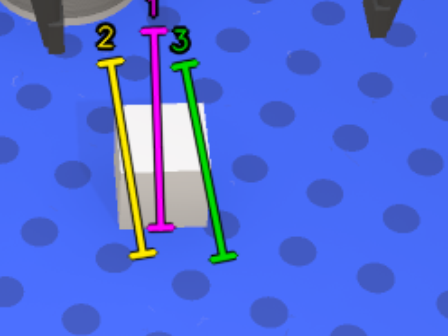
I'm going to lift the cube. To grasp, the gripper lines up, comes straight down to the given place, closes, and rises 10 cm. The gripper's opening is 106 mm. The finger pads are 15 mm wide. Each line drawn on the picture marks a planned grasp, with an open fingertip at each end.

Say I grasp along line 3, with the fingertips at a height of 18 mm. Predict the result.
It's held firmly, and lifts cleanly.
